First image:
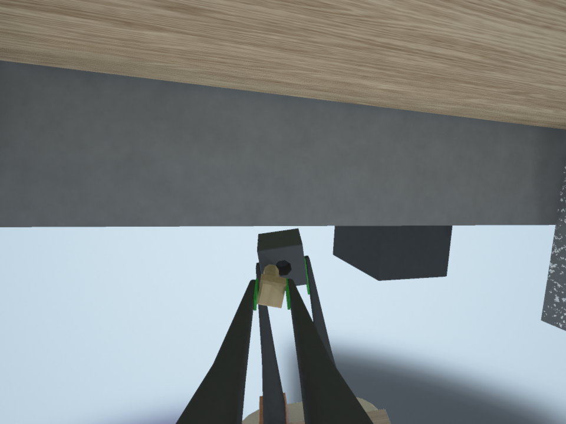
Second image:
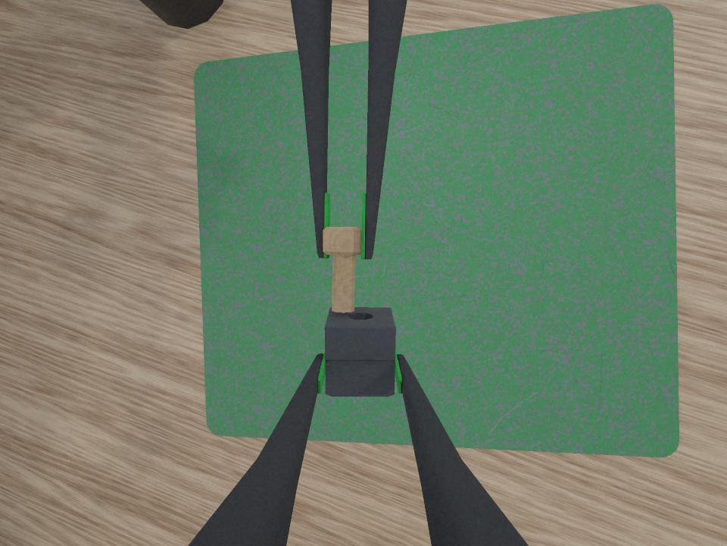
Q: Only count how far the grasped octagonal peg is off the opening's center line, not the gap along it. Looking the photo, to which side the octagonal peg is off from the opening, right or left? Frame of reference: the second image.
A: Left

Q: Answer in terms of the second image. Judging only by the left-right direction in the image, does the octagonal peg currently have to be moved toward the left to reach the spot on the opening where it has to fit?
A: No

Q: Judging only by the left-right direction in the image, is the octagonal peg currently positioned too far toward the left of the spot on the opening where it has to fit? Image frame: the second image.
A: Yes

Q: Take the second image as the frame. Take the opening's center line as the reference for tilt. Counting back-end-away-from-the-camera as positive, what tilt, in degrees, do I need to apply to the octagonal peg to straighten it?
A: -7 degrees

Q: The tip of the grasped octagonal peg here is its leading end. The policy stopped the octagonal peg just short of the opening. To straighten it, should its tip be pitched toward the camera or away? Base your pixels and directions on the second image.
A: Its tip should be pitched away from the camera.

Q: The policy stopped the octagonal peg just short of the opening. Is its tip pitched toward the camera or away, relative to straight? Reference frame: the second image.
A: Its tip is pitched toward the camera.
